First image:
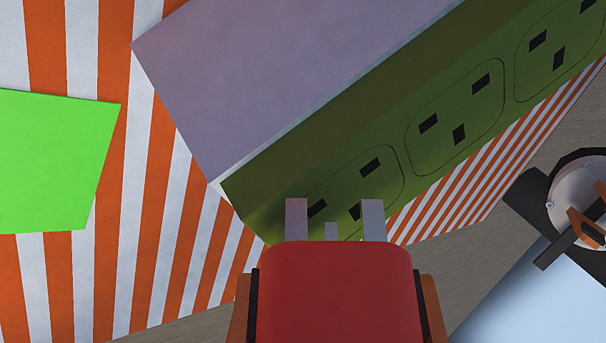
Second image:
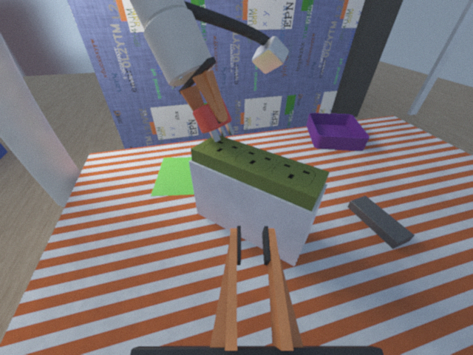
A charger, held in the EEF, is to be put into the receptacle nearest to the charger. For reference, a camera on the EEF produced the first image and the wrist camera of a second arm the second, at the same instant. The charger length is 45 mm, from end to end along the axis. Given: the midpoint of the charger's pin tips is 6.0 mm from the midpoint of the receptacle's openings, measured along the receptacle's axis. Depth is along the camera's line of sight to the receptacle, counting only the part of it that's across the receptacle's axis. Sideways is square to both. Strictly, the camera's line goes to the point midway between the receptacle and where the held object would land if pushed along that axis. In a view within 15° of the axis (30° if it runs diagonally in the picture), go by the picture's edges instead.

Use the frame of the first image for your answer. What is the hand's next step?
Swing the charger's rear end 31 degrees right, pivoting on its leading end. Roll it 22 degrees counterclockwise, as seen from its rear end. Move the charger 8 mm right and 10 mm farther from the camera. Then guide it straight in.
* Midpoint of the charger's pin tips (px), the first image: (331, 215)
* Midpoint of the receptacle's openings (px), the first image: (351, 202)
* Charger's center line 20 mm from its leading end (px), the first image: (334, 277)
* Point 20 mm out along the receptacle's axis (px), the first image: (386, 243)
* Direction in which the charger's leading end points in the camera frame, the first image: [0.00, -0.83, 0.55]
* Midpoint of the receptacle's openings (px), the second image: (223, 147)
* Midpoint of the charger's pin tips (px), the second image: (222, 138)
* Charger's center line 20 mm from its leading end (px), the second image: (215, 124)
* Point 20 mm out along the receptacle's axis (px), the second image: (223, 132)
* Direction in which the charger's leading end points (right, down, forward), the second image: [0.41, 0.86, 0.31]
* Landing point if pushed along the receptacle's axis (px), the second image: (222, 142)
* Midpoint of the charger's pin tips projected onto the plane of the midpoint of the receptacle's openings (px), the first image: (321, 203)
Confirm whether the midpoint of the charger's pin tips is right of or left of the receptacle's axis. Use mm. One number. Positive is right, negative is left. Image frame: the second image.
-1
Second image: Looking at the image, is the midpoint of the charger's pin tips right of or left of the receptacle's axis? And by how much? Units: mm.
1 mm left
